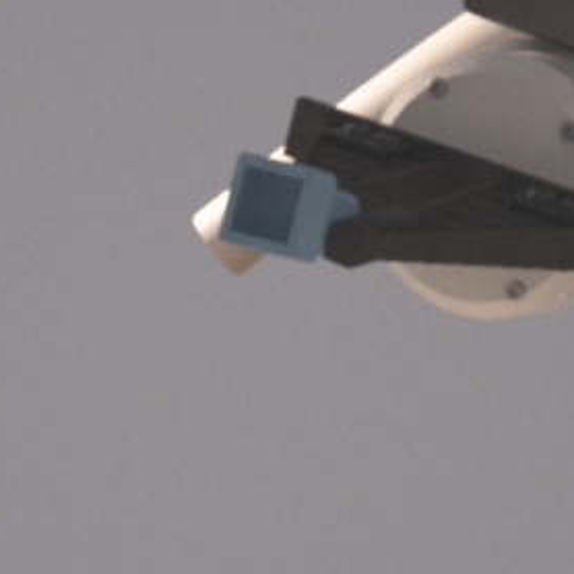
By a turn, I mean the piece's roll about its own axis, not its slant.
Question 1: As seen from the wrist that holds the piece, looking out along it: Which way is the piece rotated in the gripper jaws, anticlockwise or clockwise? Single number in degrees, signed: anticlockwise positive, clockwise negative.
-7
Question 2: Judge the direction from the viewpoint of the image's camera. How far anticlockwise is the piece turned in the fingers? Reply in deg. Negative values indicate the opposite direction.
7
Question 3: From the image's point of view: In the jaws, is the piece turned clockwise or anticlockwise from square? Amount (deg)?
7° anticlockwise
